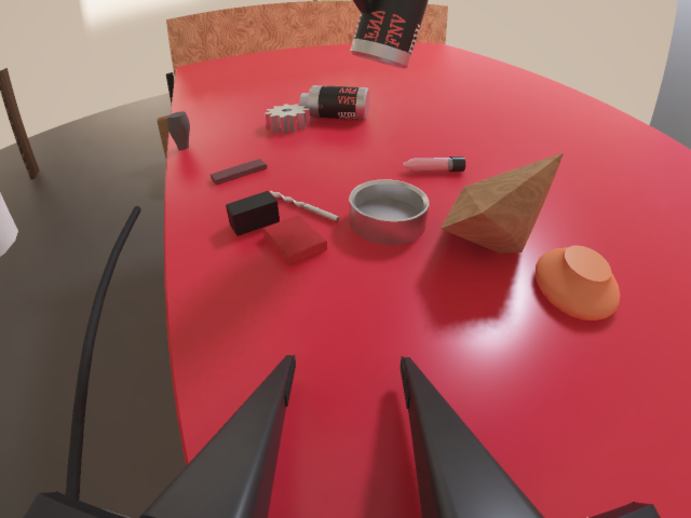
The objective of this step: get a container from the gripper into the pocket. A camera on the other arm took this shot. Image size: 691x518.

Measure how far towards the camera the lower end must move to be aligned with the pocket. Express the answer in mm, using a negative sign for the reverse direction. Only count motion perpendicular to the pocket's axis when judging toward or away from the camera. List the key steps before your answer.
Lower end at (378, 61), pocket at (389, 198)
Gap along the axis ≈ 85.4 mm
Pushed straight in, it lands at (374, 172)
Its miss has a component of 25.1 px farther from the camera
Scale that way ≈ 0.66 px/mm
Offset = 25.1 / 0.66 = 38.0 mm
=> +38.0
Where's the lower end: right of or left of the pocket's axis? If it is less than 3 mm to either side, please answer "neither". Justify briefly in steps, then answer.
Lower end at (378, 61), pocket at (389, 198)
Gap along the axis ≈ 85.4 mm
Pushed straight in, it lands at (374, 172)
Its miss has a component of 16.6 px left
Scale that way ≈ 1.39 px/mm
Offset = 16.6 / 1.39 = 11.9 mm
=> Left
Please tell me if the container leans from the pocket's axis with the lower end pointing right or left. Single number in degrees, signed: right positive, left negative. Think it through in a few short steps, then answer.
Lower end at (378, 61)
30 mm back along its center line: (390, 20)
If it were straight, that would be at (379, 18)
The difference has a component of 10.8 px right
At about 1.54 px/mm, that's 10.8 / 1.54 = 7.0 mm
Its top leans asin(7.0 / 30) = 13° that way, so its lower end points left
=> -13
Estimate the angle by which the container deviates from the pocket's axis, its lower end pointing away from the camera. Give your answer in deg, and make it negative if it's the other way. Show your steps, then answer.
If it were straight, the container would be seen about 80° from end-on
It's seen about 93° from end-on
Its top leans 93 - 80 = 13° farther from the camera, so its lower end points closer to the camera
=> -13
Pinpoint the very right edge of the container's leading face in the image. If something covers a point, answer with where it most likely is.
(404, 68)
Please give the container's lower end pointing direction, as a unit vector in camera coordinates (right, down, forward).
[-0.26, 0.84, 0.47]
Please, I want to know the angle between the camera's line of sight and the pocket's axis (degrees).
59
